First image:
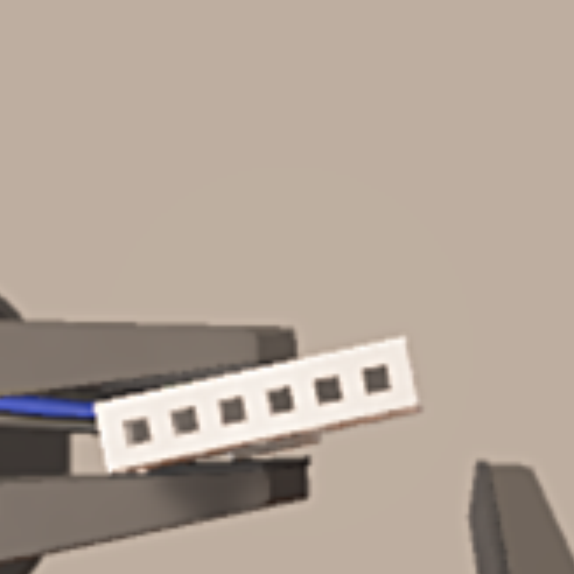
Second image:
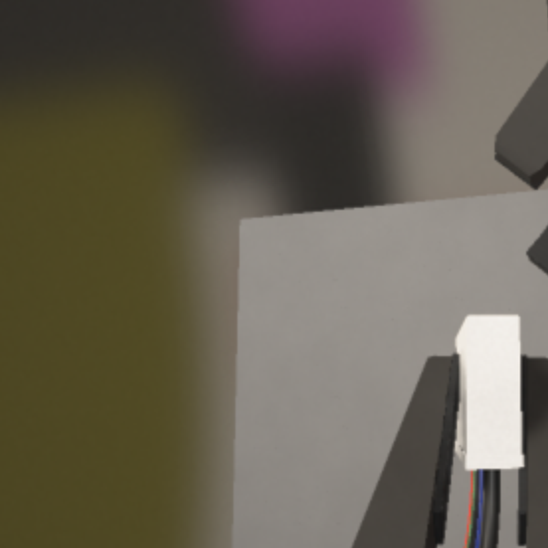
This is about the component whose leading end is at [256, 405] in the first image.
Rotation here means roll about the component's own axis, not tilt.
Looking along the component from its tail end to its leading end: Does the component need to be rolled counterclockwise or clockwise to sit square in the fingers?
counterclockwise
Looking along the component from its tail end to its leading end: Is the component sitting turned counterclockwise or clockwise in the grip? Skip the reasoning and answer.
clockwise
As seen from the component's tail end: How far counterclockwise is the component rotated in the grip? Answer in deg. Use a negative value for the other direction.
-7
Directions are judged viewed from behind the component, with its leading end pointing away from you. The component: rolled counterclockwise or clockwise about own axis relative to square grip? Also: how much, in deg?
clockwise, 7 deg
